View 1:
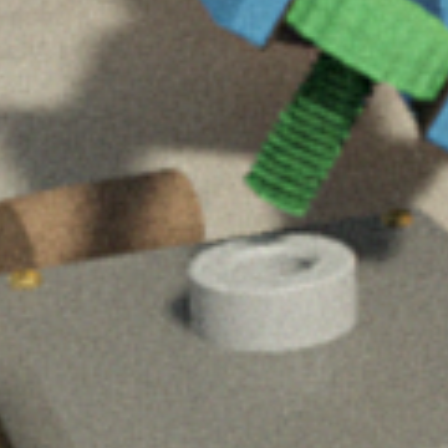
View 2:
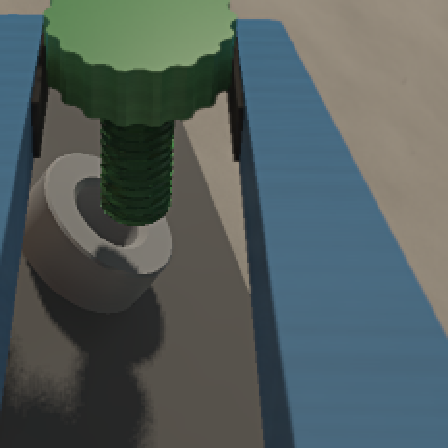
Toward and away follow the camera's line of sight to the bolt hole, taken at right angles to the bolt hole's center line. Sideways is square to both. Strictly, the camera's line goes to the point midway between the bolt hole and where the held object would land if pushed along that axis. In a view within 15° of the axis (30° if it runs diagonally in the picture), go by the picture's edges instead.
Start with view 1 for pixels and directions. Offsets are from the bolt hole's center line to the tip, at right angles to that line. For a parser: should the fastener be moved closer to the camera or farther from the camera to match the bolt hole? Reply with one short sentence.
It should be moved closer to the camera.

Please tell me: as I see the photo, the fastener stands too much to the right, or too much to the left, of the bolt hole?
Too much to the right

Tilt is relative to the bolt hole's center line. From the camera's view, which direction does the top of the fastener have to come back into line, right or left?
Left
